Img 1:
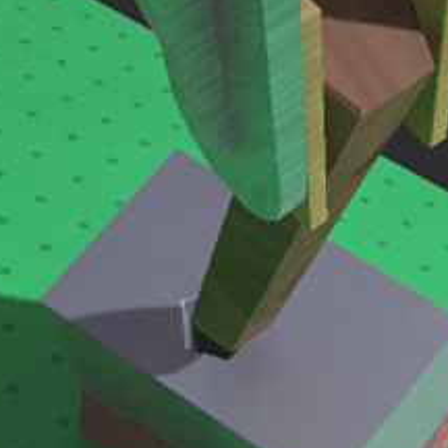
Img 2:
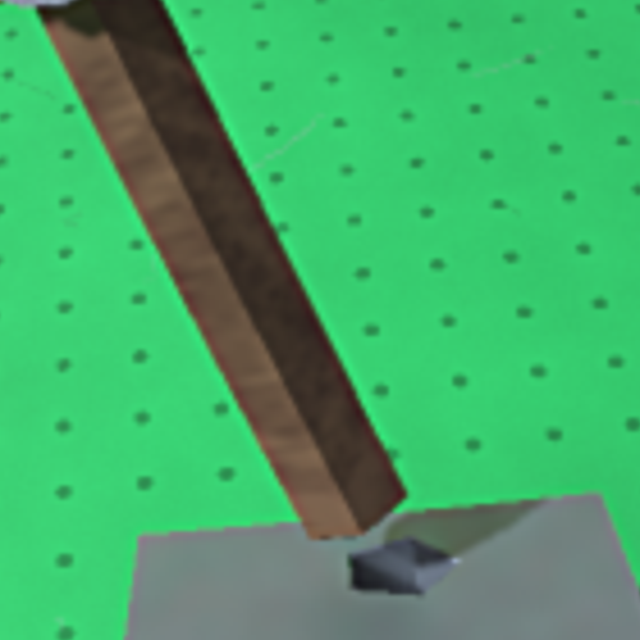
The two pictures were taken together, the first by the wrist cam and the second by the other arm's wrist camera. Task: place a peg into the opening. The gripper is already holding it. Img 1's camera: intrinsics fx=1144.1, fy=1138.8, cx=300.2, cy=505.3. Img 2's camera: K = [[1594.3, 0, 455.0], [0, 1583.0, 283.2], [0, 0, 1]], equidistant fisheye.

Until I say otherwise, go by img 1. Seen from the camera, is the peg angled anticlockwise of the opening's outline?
No
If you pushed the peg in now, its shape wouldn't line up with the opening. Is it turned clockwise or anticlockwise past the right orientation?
It's turned clockwise past it.
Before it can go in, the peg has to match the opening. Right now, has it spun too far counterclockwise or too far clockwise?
clockwise
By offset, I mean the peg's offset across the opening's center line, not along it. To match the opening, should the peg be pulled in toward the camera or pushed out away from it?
Pushed out
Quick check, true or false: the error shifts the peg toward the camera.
True
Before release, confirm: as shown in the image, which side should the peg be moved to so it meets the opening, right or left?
Left
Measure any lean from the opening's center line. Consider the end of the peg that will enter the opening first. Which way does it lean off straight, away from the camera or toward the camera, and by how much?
Away from the camera, 18°
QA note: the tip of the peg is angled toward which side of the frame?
Left
